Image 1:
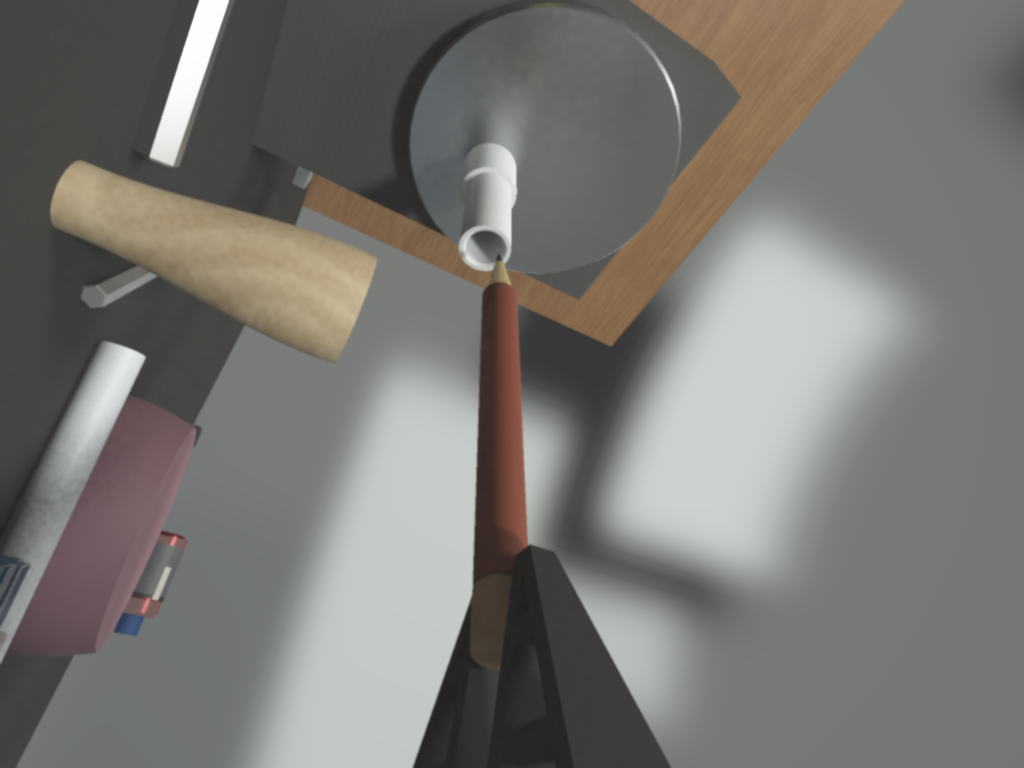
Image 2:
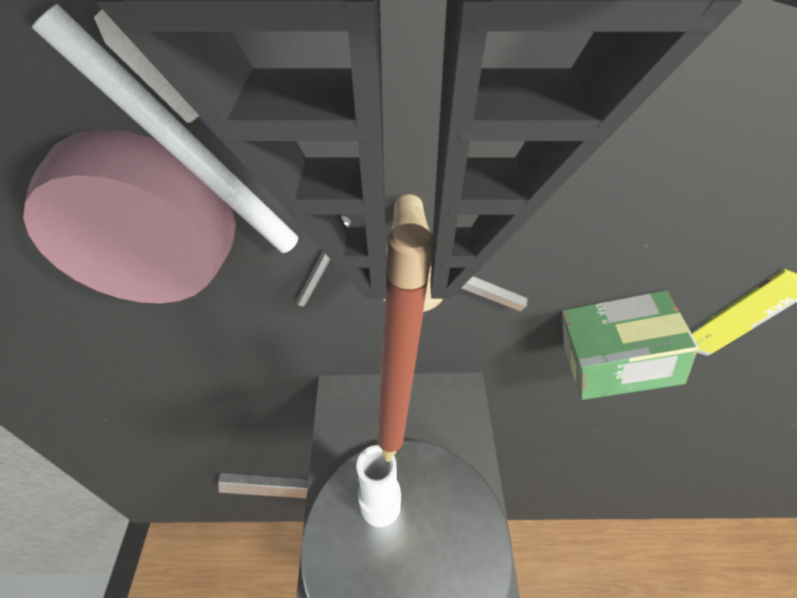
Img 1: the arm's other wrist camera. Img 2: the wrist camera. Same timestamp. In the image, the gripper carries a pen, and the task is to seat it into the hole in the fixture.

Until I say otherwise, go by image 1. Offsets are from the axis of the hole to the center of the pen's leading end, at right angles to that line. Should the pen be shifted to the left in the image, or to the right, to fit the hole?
It should be shifted to the left.

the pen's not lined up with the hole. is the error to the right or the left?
to the right

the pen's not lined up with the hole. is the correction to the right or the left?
to the left

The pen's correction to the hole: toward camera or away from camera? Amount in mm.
Away from camera, 3 mm.

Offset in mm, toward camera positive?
3 mm

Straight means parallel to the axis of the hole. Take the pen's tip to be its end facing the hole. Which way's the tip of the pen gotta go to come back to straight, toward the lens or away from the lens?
Toward
